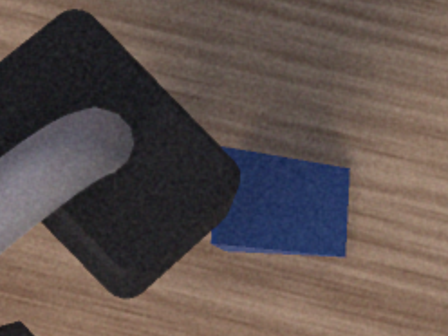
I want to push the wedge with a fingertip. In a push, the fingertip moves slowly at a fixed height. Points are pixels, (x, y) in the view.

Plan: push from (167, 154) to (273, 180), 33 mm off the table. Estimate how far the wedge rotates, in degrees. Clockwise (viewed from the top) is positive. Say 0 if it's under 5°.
36
